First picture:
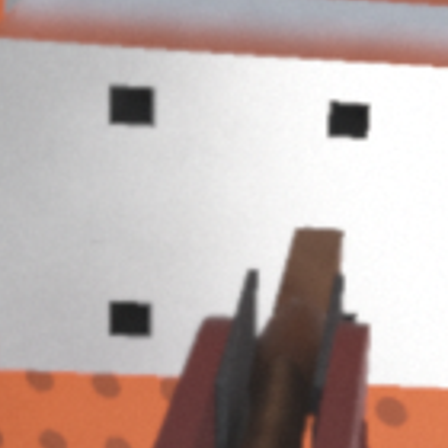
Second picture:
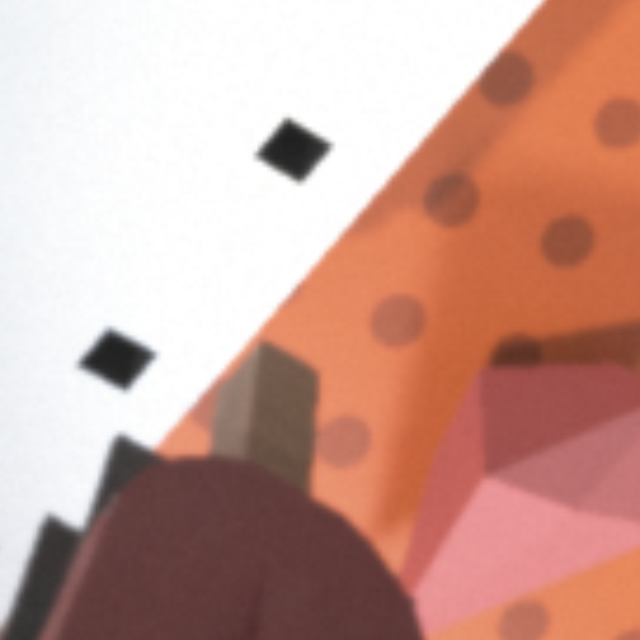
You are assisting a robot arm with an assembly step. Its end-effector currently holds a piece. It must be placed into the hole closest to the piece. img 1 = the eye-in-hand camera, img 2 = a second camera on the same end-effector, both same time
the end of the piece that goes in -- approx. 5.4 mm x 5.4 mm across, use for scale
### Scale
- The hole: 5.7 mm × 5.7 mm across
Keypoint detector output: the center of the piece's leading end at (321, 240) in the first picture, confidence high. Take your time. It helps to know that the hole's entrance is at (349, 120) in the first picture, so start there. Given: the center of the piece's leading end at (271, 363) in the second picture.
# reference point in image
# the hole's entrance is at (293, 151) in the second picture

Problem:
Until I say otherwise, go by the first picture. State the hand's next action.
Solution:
It's lined up and straight, so guide it straight in.

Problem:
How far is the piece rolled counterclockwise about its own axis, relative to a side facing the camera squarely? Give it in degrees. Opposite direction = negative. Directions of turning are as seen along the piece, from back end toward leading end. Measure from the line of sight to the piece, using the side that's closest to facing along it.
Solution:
8.4

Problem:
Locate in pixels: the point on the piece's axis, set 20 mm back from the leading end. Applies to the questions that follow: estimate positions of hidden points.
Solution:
(295, 352)

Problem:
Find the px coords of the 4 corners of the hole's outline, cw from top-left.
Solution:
(327, 99), (372, 102), (369, 141), (325, 138)

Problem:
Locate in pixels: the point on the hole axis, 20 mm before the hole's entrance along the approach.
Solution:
(330, 197)

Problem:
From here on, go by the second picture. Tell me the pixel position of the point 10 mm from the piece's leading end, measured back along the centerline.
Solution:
(261, 453)

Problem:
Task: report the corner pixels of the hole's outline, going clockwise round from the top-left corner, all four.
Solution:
(285, 111), (339, 144), (301, 189), (247, 157)

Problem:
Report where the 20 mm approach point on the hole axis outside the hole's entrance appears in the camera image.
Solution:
(278, 286)

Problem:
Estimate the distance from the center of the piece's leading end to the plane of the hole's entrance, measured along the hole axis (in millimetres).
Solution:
29.5

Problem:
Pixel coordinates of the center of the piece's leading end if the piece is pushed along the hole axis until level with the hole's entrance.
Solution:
(294, 152)

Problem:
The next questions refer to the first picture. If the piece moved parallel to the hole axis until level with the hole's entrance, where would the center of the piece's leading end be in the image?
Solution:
(349, 119)
